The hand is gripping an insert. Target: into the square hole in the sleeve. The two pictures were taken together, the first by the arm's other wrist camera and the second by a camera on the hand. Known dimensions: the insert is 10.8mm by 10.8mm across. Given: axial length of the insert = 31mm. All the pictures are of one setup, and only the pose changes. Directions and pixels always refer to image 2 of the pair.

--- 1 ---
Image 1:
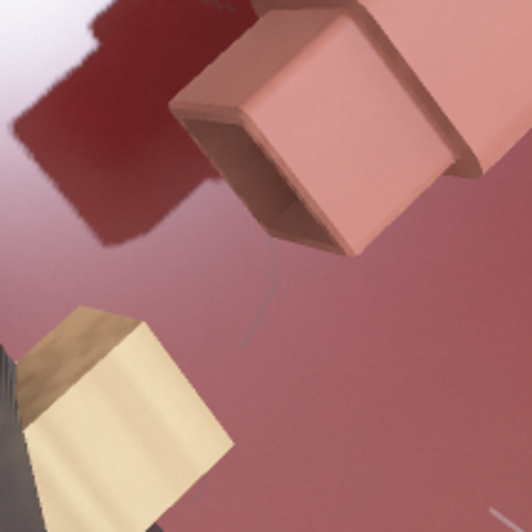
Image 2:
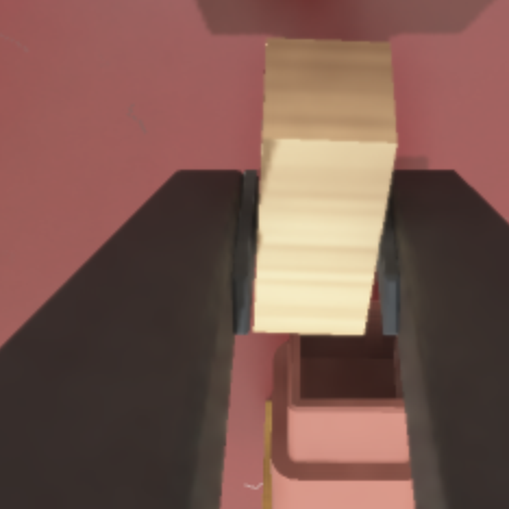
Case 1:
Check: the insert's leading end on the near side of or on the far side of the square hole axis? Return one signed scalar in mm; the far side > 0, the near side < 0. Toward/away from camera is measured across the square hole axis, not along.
-1.9
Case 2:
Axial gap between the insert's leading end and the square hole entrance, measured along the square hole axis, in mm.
14.8 mm

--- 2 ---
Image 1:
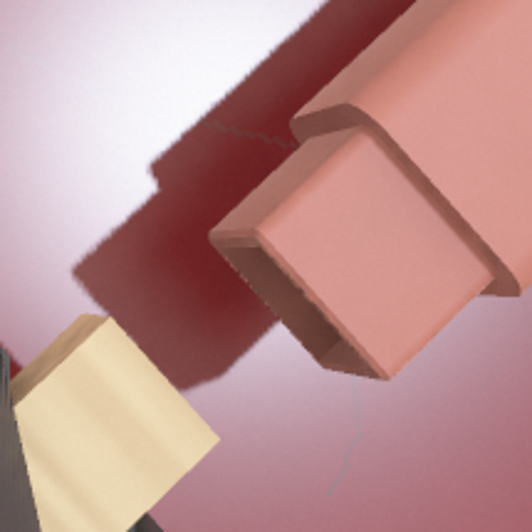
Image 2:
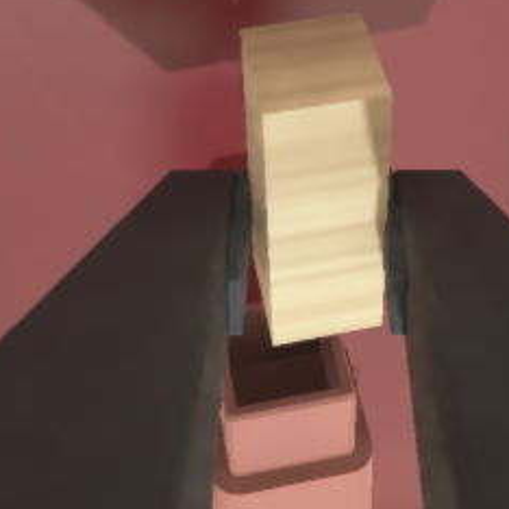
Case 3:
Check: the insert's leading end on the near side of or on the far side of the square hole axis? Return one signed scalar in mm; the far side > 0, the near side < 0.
-0.5
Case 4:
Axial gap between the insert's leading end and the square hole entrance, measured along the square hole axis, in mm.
10.9 mm

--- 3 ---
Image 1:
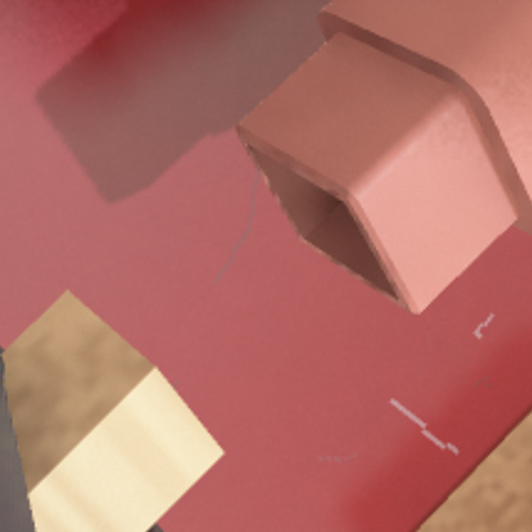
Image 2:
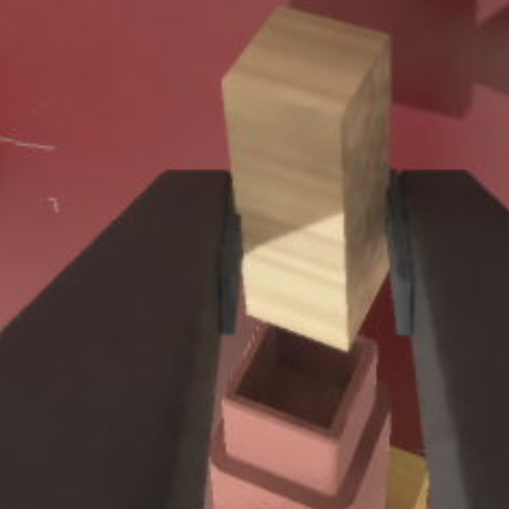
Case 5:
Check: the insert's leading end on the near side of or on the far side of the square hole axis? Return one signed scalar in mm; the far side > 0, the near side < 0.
-2.4
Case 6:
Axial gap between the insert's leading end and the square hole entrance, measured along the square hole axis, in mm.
17.2 mm

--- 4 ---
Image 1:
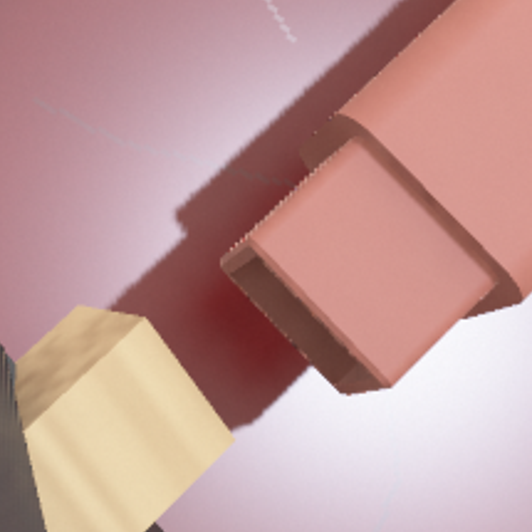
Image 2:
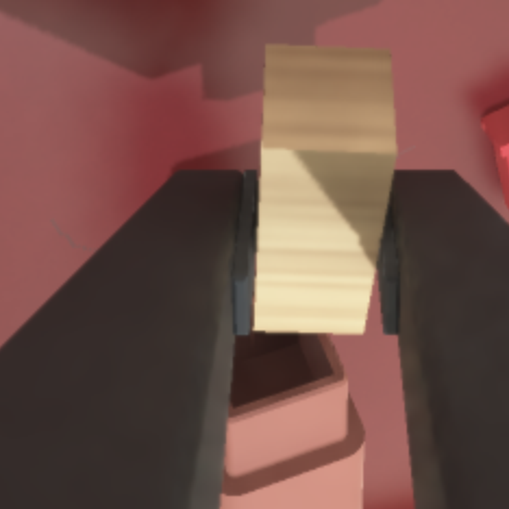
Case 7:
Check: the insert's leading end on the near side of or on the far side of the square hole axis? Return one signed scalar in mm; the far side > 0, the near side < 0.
0.7
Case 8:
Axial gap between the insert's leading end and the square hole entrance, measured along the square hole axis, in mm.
9.9 mm

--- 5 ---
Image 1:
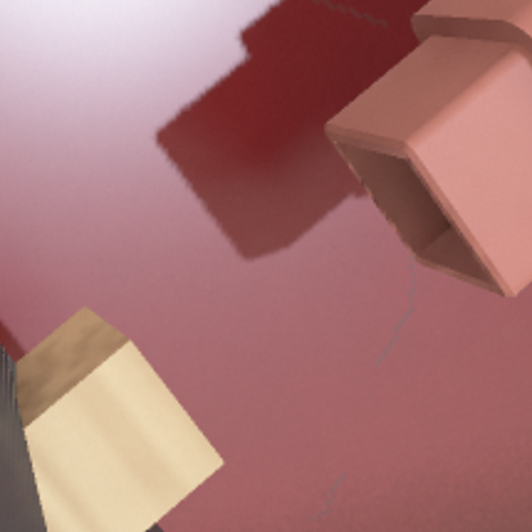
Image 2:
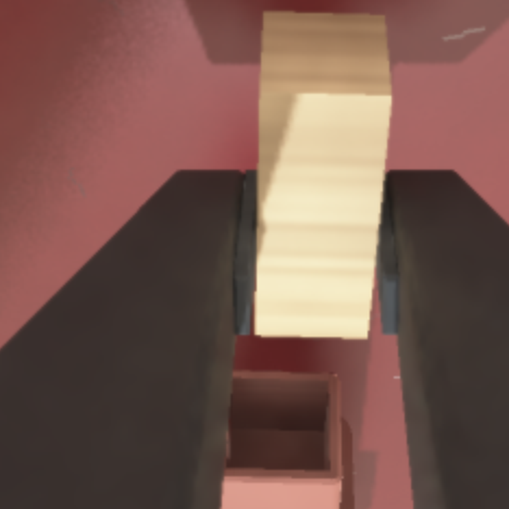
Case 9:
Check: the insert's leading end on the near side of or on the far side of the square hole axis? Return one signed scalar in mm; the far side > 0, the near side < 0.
0.2
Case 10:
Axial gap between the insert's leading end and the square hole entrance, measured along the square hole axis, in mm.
22.0 mm
